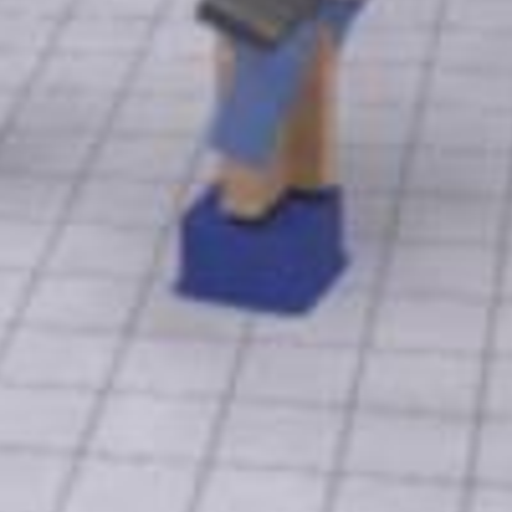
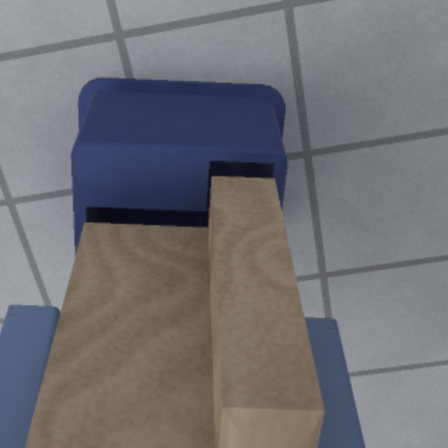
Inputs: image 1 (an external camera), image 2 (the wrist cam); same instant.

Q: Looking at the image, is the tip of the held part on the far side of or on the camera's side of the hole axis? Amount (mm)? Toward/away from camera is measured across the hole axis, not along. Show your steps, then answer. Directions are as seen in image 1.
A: Image 1: tip at (262, 195), hole at (261, 203)
Image 2: tip at (175, 247), hole at (176, 237)
Let g be the gap along the axis, d the offset away from image 1's camera, and s the offset to the right in image 1
s ≈ 0.2 mm
In image 1 it looks 1.9 mm out along the axis: 0.9 g + 0.44 d = 1.9
In image 2 it looks 0.0 mm across the axis (right is positive): 0.93 d + 0.37 s = 0.0
Solving: g = 2.2 mm, d = -0.1 mm
So: 0.1 mm to the camera's side
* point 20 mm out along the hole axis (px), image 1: (260, 127)
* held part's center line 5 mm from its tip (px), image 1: (261, 176)
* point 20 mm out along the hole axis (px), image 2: (171, 333)
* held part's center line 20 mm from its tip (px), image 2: (171, 348)
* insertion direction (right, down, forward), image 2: [0.02, -0.43, 0.90]
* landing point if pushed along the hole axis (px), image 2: (175, 238)
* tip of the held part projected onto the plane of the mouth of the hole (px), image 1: (262, 203)
